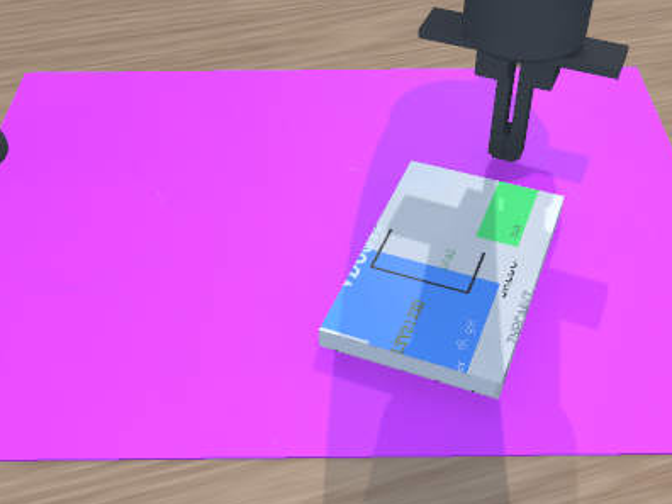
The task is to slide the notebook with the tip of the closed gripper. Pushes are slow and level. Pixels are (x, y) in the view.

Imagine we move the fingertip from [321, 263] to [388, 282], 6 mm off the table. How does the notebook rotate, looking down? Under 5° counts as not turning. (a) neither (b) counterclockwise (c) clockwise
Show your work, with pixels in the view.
In the view, it goes mostly right.
The center of mass is at [449, 266].
The push's line passes below the center of mass.
Pushing right, below the center of mass, turns it counterclockwise.
Answer: b
